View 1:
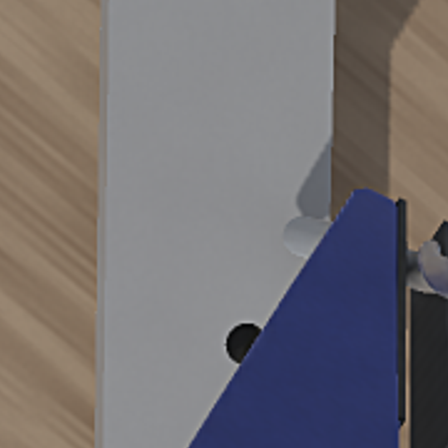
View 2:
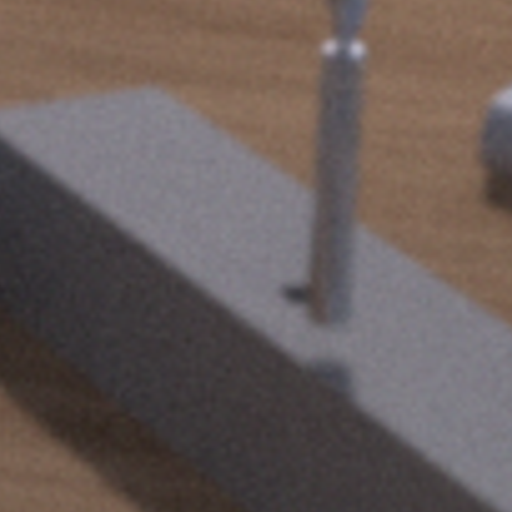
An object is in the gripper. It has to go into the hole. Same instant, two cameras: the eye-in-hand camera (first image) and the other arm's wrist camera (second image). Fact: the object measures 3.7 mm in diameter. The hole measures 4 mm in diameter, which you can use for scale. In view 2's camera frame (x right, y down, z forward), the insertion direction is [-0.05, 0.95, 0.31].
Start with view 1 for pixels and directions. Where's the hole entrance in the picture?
(246, 344)
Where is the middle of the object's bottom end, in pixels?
(301, 235)
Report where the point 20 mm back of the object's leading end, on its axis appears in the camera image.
(348, 246)
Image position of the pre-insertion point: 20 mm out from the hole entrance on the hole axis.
(276, 368)
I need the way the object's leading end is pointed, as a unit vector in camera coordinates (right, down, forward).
[-0.18, -0.08, 0.98]
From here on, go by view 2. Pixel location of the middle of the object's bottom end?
(327, 320)
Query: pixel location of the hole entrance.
(302, 294)
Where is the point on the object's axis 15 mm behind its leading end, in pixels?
(337, 160)
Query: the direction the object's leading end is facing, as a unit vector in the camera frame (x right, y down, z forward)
[-0.02, 0.95, 0.32]
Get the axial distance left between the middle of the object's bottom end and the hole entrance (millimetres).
2.9
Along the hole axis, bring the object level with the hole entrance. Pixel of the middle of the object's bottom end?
(325, 351)
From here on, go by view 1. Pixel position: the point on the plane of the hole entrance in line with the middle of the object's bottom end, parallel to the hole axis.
(296, 234)
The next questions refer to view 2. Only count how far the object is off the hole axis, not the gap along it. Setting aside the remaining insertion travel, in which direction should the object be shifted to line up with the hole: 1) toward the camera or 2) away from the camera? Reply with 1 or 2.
2
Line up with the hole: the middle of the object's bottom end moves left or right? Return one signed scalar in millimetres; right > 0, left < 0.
-2.4
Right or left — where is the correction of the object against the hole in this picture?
Left
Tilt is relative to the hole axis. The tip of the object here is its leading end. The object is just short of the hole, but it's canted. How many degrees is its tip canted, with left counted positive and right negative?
-2°
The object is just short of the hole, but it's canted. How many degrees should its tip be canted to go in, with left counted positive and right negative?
+2°
